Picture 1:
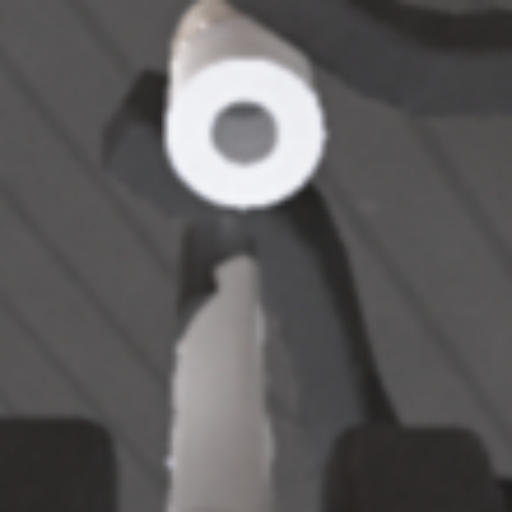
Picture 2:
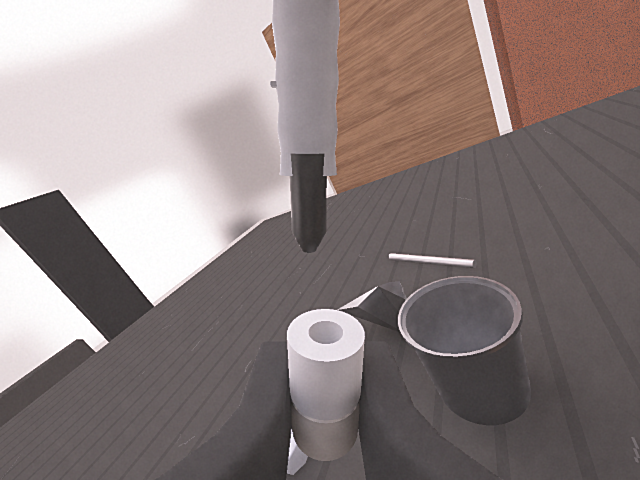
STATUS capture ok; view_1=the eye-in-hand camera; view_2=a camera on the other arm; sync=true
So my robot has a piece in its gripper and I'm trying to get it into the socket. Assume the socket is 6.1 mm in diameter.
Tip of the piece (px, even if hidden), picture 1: (217, 228)
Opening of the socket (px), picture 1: (244, 133)
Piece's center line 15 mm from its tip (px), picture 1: (218, 332)
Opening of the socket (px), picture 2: (325, 331)
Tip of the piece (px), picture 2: (309, 250)
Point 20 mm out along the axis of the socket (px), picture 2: (326, 221)
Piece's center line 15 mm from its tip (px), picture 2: (307, 150)
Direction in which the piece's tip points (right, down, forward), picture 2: [0.00, 0.93, 0.36]
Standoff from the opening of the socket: 15 mm
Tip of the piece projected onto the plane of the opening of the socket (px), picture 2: (310, 327)
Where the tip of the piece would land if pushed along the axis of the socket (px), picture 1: (216, 151)
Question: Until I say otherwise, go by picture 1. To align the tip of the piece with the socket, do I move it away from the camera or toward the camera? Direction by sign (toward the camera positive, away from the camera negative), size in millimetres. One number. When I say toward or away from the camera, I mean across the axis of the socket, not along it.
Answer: 2
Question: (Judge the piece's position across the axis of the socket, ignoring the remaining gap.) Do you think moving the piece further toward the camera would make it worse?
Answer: No
